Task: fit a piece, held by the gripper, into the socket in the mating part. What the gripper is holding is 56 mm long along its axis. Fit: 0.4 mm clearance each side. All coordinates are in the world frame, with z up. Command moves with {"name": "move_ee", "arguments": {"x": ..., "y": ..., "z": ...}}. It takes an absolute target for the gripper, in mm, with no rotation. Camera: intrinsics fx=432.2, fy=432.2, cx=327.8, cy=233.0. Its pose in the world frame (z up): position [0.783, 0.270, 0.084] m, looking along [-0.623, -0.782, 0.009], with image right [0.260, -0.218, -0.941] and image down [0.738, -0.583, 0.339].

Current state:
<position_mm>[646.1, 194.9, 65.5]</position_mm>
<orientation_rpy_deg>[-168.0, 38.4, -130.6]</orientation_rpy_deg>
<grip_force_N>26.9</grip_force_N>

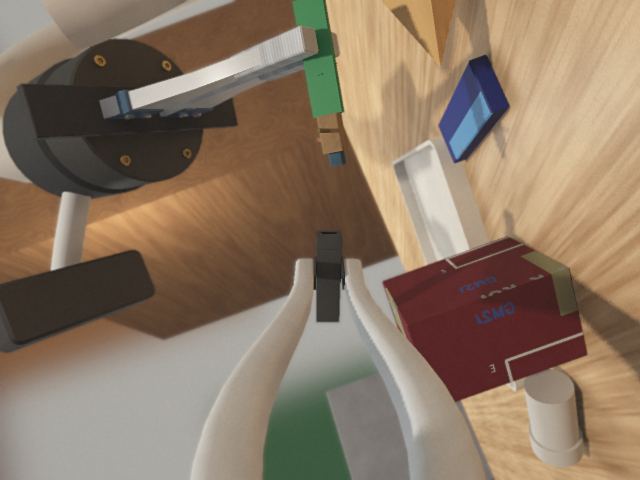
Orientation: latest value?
[-168.0, 38.4, -130.6]
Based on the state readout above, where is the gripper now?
[646.1, 194.9, 65.5]
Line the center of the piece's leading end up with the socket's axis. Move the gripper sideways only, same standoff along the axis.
{"name": "move_ee", "arguments": {"x": 645.9, "y": 195.8, "z": 68.1}}
